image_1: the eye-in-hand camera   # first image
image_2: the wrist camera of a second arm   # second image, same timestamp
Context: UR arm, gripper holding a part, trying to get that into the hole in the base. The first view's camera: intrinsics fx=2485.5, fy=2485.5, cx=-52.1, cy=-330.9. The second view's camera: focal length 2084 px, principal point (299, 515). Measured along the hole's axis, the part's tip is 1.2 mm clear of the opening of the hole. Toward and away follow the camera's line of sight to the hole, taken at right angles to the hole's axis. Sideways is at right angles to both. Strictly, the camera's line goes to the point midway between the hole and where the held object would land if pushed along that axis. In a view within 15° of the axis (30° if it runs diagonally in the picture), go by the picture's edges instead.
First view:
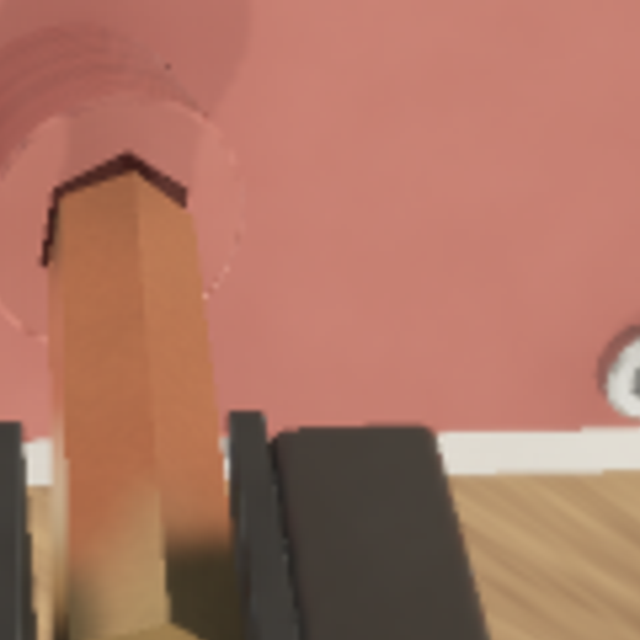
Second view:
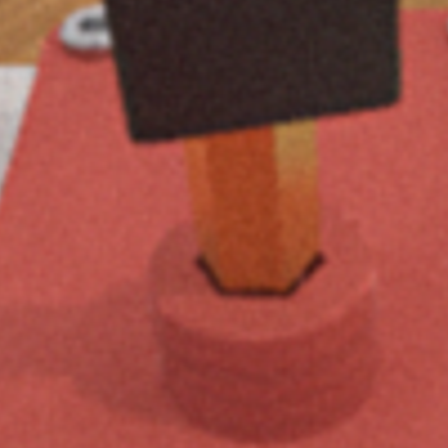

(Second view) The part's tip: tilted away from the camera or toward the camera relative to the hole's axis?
Away
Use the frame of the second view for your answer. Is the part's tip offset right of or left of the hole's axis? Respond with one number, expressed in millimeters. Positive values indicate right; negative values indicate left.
0
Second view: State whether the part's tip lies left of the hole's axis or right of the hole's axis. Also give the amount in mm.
0 mm
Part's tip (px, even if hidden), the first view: (120, 236)
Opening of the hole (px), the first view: (114, 226)
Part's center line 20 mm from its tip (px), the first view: (132, 425)
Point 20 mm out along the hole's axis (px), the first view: (233, 405)
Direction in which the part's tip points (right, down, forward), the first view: [0.04, -0.28, 0.96]
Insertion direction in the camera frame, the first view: [-0.26, -0.27, 0.93]
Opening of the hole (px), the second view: (260, 260)
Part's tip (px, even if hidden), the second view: (259, 248)
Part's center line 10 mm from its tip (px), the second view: (251, 166)
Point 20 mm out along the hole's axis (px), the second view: (238, 30)
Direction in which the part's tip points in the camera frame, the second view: [0.04, 0.47, 0.88]
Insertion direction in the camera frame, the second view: [0.06, 0.70, 0.71]
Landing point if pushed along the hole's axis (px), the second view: (260, 260)
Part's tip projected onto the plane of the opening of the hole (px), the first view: (114, 227)
